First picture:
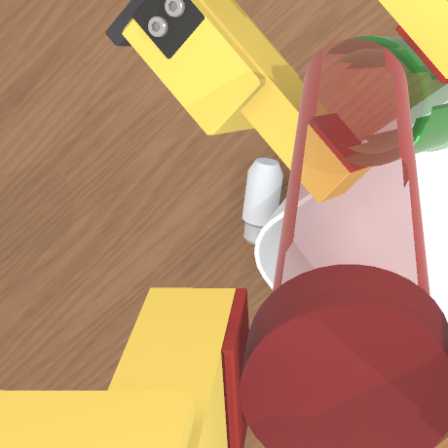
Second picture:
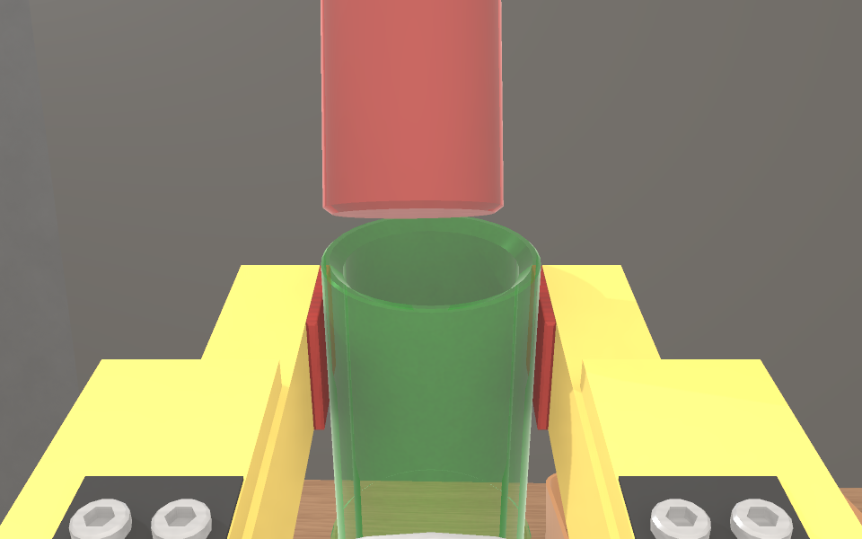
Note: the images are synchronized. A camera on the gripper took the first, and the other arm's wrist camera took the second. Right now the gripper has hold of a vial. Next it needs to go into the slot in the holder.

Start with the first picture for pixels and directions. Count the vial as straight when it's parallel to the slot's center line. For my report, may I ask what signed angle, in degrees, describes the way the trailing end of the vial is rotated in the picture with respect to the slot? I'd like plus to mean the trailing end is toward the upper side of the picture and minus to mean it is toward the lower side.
-21°
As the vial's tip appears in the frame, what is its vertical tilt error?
Tip tilted up
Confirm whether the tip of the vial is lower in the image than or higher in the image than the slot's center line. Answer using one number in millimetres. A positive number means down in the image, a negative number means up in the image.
-4
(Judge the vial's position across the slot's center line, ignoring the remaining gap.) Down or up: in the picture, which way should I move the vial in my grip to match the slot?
down
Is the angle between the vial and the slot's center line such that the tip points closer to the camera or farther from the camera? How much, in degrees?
farther, 17°
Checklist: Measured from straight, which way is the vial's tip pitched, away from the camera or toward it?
The tip is pitched 17° away from the camera.
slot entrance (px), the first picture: [366, 102]
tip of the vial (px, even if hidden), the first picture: [355, 88]
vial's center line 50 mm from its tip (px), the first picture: [353, 172]
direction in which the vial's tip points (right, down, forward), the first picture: [0.00, -0.54, 0.84]
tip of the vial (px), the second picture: [413, 214]
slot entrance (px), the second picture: [431, 256]
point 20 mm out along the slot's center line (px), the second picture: [431, 134]
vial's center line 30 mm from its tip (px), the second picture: [411, 14]
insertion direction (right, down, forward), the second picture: [0.00, 0.89, 0.45]
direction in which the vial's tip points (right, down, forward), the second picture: [0.01, 1.00, 0.00]
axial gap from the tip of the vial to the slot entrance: 9 mm
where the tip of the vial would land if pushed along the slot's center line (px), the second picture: [414, 264]
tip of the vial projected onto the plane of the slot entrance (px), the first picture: [366, 87]
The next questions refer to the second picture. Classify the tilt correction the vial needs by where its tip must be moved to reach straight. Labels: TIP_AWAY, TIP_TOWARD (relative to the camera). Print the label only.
TIP_AWAY
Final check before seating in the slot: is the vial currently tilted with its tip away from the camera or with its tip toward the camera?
It is tilted with its tip 27° toward the camera.
